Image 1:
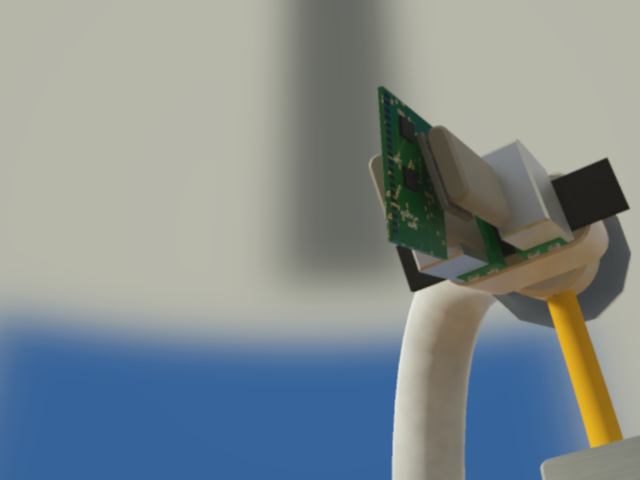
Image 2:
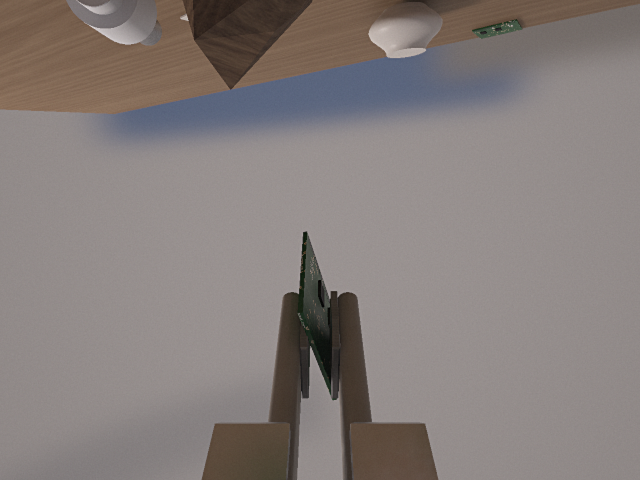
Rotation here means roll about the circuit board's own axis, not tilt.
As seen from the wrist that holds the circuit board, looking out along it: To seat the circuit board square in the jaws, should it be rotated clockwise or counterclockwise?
clockwise

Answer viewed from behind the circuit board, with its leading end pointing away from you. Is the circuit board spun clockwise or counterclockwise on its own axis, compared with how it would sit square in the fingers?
counterclockwise

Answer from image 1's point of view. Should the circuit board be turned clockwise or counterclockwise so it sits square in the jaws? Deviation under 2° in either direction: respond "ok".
counterclockwise
